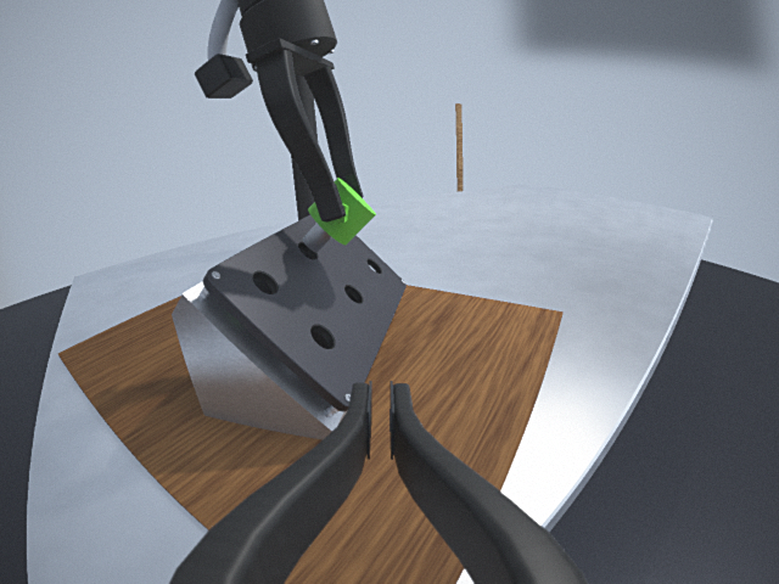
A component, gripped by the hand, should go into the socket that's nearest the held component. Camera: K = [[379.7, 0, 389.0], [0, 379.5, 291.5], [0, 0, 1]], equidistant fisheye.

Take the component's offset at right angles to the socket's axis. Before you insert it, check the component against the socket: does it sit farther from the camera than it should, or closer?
Closer
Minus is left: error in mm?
-1.6 mm
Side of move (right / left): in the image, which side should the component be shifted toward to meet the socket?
Right
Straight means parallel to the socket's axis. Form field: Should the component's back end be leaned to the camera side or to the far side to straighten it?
The back end should be leaned 12.3° to the camera side.
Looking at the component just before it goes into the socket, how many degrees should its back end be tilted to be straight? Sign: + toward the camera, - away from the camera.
+12.3°
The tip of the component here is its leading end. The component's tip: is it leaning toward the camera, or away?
toward
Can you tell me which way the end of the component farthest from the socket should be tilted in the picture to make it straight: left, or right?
Left
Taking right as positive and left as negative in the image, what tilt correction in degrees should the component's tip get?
2.7°
